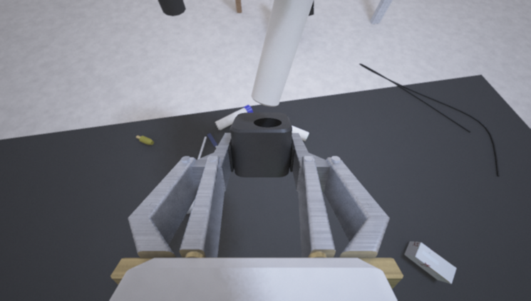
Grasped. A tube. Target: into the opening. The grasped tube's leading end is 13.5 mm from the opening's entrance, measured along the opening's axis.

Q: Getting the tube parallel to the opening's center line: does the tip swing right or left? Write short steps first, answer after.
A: Tip at (264, 101)
30 mm back along its center line: (280, 47)
If it were straight, that would be at (264, 44)
The difference has a component of 15.4 px right
At about 1.86 px/mm, that's 15.4 / 1.86 = 8.3 mm
Its rear end leans asin(8.3 / 30) = 16° that way, so its tip points left
So: right

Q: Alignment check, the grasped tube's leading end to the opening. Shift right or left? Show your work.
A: Tip at (264, 101), opening at (267, 122)
Gap along the axis ≈ 13.5 mm
Pushed straight in, it lands at (264, 121)
Its miss has a component of 3.0 px left
Scale that way ≈ 1.52 px/mm
Offset = 3.0 / 1.52 = 2.0 mm
So: right
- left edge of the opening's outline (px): (253, 122)
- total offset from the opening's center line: 2.2 mm
